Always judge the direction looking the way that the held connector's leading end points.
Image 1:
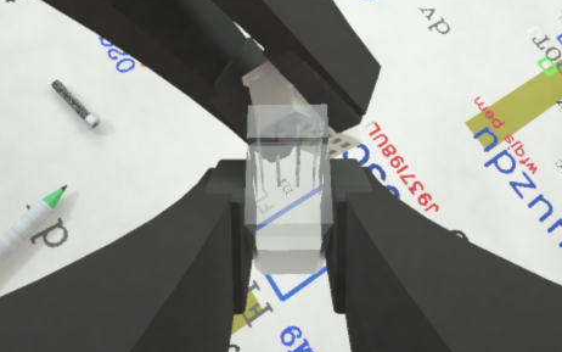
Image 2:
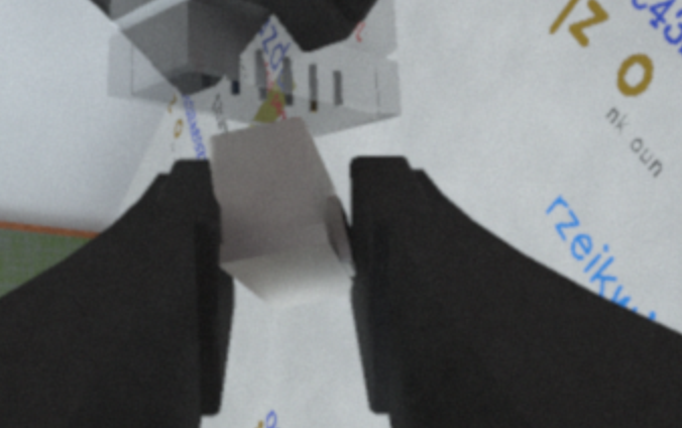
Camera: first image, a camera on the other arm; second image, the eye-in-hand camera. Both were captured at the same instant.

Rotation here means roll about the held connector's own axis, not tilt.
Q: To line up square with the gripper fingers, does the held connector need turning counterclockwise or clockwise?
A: clockwise
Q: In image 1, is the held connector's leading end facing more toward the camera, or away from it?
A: toward
